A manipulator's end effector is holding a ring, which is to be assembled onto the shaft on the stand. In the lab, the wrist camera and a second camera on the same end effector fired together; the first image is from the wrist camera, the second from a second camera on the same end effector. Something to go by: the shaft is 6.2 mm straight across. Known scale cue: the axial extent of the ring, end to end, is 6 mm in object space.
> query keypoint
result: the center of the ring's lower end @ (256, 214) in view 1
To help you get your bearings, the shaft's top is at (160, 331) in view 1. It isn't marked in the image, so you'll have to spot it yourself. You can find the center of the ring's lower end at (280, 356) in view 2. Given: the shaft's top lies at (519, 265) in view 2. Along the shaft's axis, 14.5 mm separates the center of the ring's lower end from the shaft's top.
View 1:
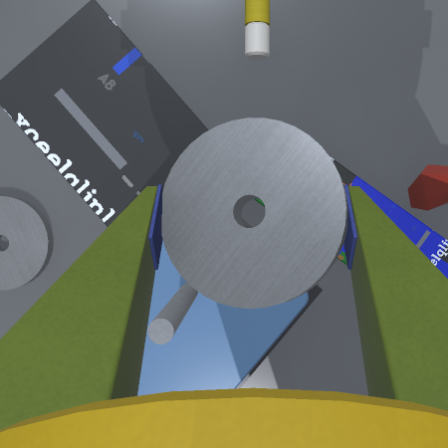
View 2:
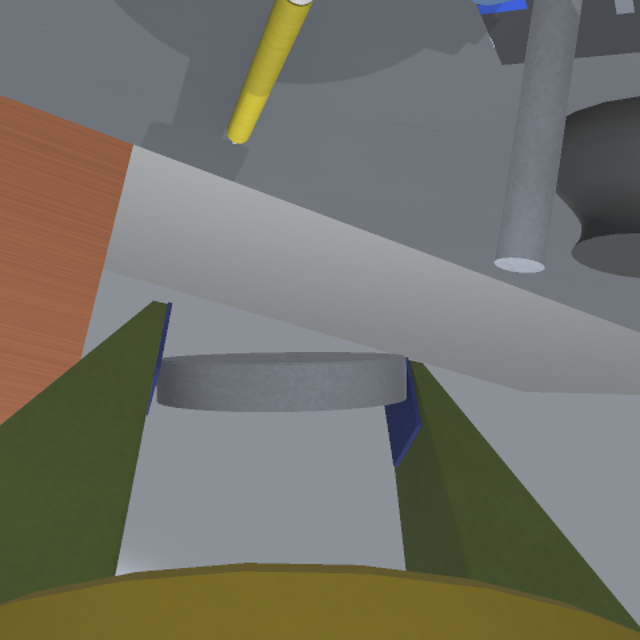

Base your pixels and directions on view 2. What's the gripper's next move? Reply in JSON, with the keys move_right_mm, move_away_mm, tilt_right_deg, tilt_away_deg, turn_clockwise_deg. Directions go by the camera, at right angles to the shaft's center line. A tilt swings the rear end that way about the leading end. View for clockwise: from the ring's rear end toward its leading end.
{"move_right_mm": 30.3, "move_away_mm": -19.5, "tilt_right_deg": -11, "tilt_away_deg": -11, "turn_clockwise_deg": 0}
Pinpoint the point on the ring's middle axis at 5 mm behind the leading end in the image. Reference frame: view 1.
(250, 212)
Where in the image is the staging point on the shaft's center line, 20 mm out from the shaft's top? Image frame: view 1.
(144, 354)
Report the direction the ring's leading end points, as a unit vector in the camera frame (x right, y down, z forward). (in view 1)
[0.24, 0.11, 0.97]
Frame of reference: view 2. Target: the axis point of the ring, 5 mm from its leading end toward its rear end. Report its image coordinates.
(281, 388)
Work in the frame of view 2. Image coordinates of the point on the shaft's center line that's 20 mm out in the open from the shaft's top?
(496, 420)
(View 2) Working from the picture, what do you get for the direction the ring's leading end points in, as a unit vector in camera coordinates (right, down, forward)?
[-0.01, -1.00, 0.01]
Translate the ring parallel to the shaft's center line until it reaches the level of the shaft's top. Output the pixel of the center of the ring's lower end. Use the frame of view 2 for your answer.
(298, 267)
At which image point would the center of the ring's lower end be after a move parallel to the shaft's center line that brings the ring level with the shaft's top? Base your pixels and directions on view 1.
(256, 213)
